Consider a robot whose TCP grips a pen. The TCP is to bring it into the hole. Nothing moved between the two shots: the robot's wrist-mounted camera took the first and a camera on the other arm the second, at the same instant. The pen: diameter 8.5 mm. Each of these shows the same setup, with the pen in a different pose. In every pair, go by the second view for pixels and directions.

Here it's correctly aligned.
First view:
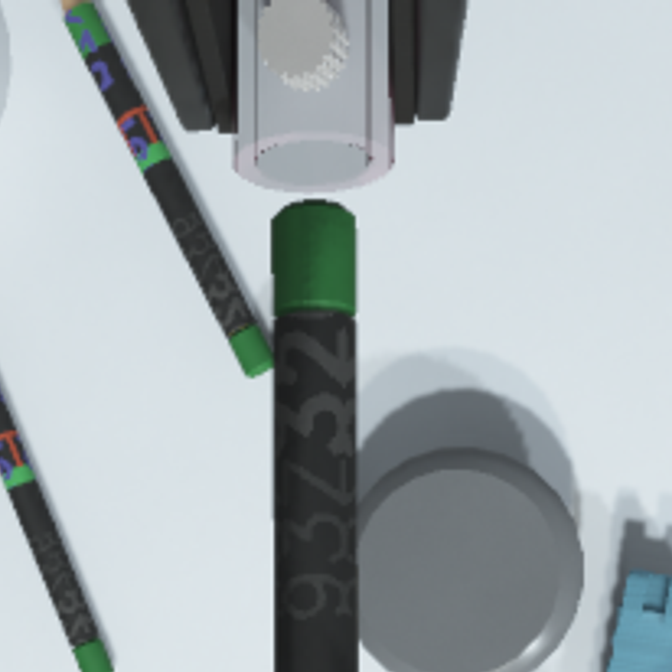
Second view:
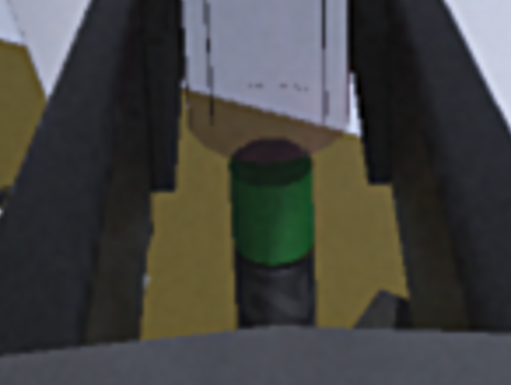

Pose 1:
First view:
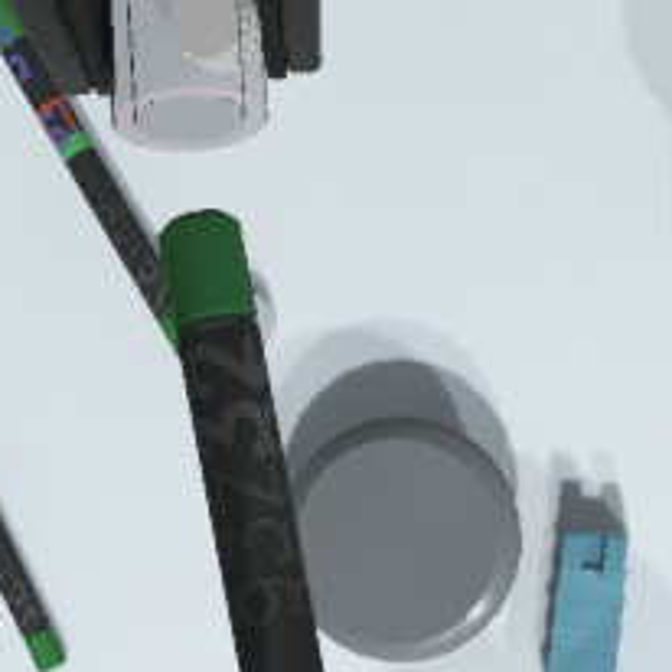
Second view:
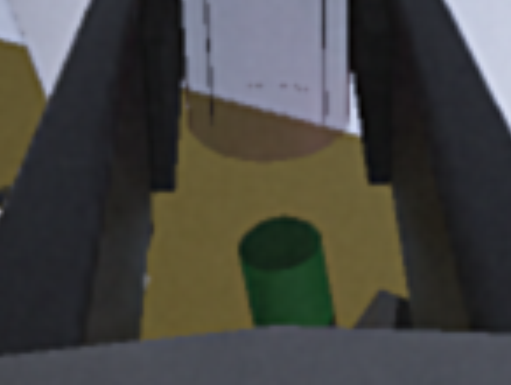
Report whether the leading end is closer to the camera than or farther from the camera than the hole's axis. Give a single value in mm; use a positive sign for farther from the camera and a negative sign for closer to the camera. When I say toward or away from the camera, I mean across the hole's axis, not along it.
-4

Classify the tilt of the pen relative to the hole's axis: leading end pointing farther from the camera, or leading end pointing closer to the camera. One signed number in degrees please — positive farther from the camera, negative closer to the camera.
-1
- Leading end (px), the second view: (278,235)

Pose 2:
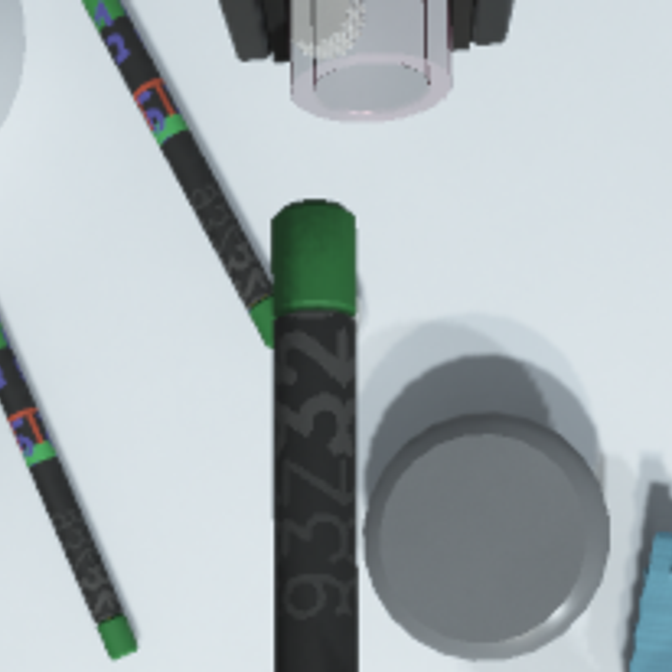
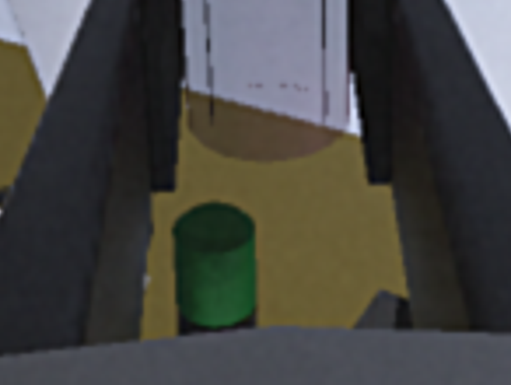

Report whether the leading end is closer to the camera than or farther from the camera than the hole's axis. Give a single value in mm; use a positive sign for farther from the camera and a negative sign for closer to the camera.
-1

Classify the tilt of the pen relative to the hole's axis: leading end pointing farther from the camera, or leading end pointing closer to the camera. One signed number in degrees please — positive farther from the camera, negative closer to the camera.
0
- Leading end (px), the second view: (213,220)
